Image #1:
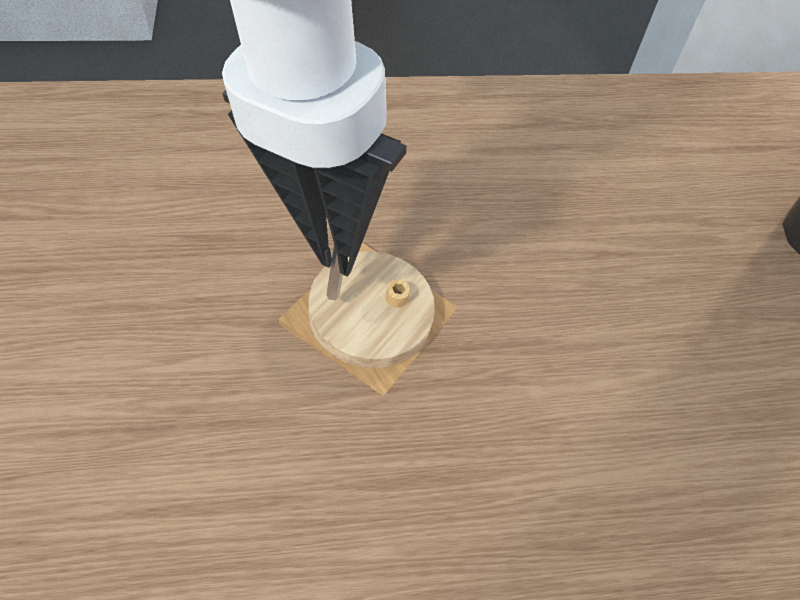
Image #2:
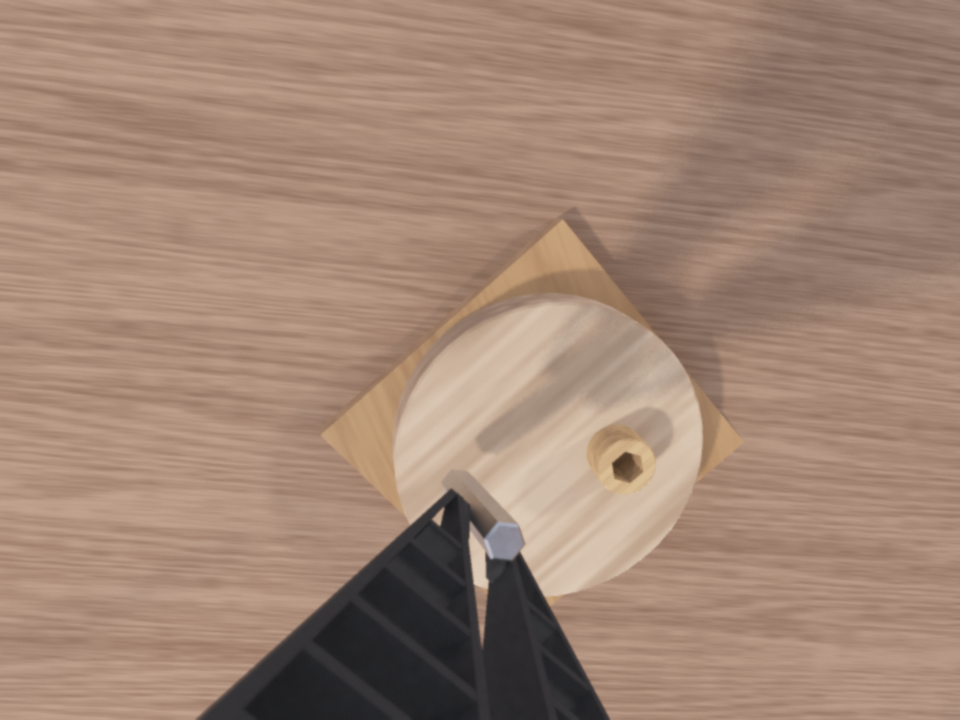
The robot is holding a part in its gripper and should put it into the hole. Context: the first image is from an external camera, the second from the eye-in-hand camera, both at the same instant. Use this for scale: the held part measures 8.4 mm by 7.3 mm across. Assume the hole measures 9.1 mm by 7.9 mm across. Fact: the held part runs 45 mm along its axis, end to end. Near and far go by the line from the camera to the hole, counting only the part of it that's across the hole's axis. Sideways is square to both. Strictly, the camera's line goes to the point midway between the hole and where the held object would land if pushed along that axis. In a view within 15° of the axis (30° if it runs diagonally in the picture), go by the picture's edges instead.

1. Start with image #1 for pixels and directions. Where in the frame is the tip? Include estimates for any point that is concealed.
[332, 296]
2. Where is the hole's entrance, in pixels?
[398, 288]
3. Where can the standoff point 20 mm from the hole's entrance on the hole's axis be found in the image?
[402, 271]
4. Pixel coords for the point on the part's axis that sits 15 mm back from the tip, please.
[335, 280]
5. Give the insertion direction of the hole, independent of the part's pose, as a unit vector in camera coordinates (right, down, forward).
[-0.13, 0.53, 0.84]
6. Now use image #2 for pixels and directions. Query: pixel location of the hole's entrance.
[627, 467]
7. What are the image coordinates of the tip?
[456, 483]
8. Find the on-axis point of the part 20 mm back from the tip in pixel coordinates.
[475, 506]
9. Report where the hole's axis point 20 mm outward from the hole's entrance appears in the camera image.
[655, 501]
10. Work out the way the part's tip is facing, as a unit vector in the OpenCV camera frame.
[-0.23, -0.09, 0.97]
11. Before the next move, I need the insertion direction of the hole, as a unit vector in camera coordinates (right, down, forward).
[-0.14, -0.26, 0.96]
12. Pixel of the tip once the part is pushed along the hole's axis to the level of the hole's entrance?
[455, 480]
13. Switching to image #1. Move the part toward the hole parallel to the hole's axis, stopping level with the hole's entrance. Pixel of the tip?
[332, 298]
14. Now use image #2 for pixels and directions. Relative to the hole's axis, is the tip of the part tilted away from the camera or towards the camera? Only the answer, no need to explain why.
Away
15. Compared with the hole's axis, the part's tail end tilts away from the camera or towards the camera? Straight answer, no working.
Towards
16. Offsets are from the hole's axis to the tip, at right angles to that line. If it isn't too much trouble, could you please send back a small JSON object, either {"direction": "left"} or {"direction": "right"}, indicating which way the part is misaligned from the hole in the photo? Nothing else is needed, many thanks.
{"direction": "left"}
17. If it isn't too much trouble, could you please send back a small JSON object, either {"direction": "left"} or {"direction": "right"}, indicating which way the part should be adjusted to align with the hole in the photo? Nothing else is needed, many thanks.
{"direction": "right"}
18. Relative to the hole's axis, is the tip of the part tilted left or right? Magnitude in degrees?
Left, 9.4°
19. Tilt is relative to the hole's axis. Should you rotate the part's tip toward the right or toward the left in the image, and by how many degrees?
Toward the right, 9.4°
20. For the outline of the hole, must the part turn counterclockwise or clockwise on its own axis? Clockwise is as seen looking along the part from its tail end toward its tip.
Clockwise
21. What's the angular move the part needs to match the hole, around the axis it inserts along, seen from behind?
6.1 degrees clockwise
